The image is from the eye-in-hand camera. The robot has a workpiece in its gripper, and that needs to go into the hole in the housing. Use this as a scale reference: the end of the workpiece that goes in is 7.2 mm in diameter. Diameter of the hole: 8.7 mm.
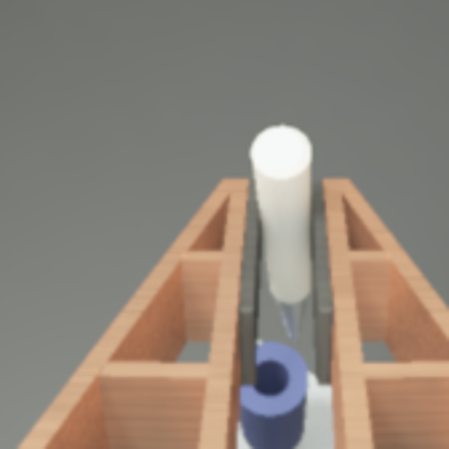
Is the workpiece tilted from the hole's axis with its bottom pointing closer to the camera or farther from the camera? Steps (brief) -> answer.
If it were straight, the workpiece would be seen about 19° from end-on
It's seen about 17° from end-on
Its rear end leans 19 - 17 = 2° closer to the camera, so its bottom points farther from the camera
=> farther
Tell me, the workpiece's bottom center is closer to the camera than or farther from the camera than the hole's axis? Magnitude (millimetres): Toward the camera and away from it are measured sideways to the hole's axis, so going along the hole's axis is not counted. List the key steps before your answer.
Bottom at (294, 341), hole at (270, 378)
Gap along the axis ≈ 1.0 mm
Pushed straight in, it lands at (294, 343)
Its miss has a component of 35.0 px farther from the camera
Scale that way ≈ 4.21 px/mm
Offset = 35.0 / 4.21 = 8.3 mm
=> 8.3 mm farther
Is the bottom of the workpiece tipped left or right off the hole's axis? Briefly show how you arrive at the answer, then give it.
Bottom at (294, 341)
50 mm back along its center line: (288, 258)
If it were straight, that would be at (297, 246)
The difference has a component of 8.5 px left
At about 5.78 px/mm, that's 8.5 / 5.78 = 1.5 mm
Its rear end leans asin(1.5 / 50) = 2° that way, so its bottom points right
=> right
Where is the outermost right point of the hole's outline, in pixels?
(289, 378)
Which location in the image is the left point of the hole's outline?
(250, 378)
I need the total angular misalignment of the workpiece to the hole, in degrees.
3
